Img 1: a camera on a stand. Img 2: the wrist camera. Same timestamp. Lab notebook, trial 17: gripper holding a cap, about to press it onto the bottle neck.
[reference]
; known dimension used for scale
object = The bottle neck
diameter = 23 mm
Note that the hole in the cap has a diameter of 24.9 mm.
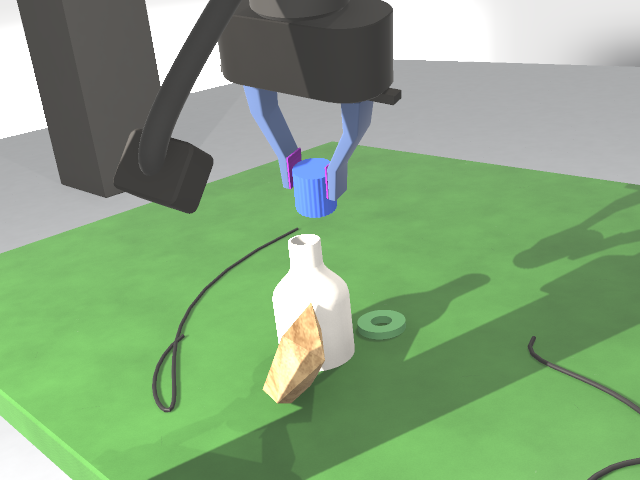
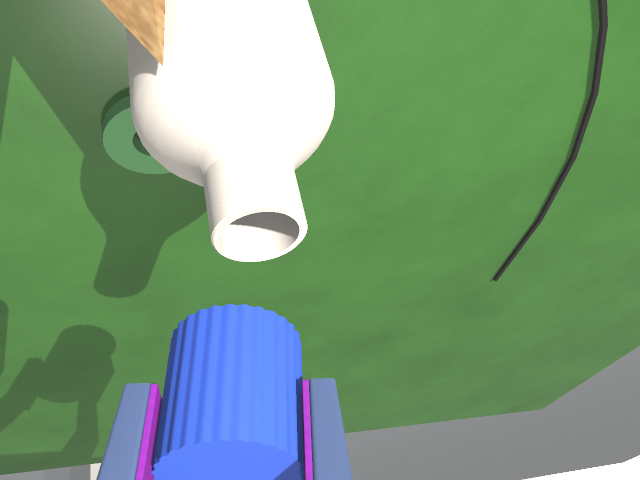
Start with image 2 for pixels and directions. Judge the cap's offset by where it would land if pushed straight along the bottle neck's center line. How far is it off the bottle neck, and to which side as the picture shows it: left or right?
9 mm to the left
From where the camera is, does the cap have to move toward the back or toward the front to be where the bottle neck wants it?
front
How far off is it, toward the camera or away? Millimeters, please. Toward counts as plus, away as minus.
-6 mm
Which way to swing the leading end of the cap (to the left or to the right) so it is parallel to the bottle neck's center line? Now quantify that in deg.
Left, 9 degrees
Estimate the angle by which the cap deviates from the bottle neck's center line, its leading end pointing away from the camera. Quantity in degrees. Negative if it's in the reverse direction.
11
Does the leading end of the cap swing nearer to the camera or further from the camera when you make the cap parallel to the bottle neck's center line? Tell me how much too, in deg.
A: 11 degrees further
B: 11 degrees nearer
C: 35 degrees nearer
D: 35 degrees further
B
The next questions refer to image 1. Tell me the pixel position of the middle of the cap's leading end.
[316, 206]
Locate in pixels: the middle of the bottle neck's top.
[304, 239]
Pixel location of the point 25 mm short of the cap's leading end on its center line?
[314, 174]
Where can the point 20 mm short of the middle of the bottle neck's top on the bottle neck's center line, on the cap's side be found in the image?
[300, 212]
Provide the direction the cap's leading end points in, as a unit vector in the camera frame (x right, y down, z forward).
[0.06, 0.81, 0.59]
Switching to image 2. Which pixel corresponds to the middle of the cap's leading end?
[236, 344]
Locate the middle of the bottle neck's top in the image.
[260, 236]
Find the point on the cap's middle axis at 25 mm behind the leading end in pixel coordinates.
[230, 451]
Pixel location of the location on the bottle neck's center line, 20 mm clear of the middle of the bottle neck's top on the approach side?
[274, 310]
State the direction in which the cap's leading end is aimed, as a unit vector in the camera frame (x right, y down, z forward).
[-0.05, -0.71, 0.70]
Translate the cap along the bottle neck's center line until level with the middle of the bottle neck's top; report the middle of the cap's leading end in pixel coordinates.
[224, 257]
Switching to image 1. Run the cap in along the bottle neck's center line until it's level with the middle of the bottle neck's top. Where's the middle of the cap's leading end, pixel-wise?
[320, 237]
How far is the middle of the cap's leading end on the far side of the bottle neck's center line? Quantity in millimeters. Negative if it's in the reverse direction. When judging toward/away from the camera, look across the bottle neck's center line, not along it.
0
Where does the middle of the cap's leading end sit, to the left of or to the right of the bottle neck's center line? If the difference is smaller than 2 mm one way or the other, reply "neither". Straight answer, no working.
Right
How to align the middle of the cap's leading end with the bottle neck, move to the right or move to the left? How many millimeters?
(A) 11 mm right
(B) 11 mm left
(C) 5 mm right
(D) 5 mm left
B
